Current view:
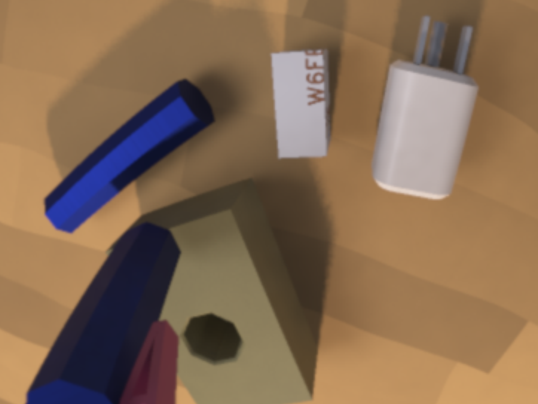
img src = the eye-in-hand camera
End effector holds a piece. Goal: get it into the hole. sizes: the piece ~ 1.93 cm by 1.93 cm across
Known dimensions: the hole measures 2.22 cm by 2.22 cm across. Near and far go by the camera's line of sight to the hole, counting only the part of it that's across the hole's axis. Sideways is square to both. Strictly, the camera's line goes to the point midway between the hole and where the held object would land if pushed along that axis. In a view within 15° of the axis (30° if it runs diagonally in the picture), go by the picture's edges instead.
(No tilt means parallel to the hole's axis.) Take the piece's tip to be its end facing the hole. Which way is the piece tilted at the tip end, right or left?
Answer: Left
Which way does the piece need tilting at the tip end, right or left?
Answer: Right
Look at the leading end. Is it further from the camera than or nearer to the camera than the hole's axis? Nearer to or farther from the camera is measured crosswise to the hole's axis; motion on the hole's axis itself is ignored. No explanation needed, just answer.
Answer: nearer
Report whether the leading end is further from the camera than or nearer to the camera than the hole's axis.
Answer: nearer
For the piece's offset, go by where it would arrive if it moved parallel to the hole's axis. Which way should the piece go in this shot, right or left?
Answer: It should go right.
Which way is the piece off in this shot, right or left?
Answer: It's off to the left.
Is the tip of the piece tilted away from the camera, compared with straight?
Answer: Yes
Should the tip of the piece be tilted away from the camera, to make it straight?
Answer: No
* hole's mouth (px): (212, 339)
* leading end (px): (149, 253)
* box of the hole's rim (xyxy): [183, 314, 241, 362]
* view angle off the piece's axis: 25°
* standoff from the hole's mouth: 12 mm
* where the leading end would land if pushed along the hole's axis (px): (162, 236)
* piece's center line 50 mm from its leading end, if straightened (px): (72, 356)
